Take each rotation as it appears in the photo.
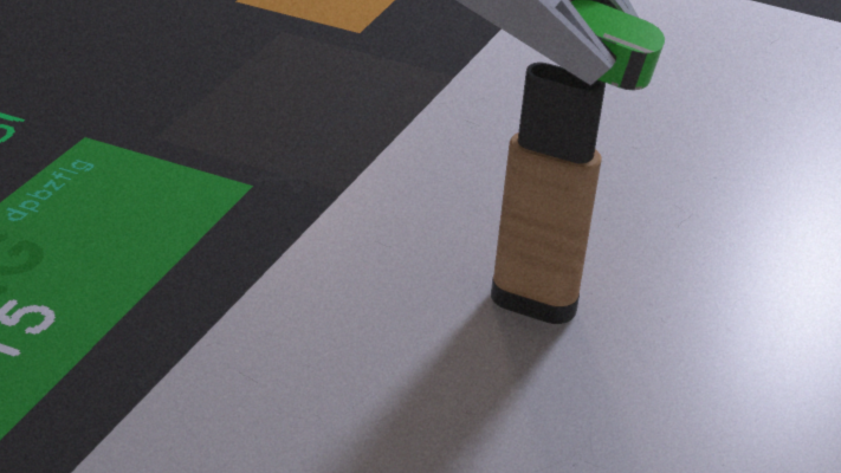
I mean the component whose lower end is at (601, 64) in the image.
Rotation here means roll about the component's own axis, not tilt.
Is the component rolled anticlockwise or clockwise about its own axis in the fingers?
anticlockwise
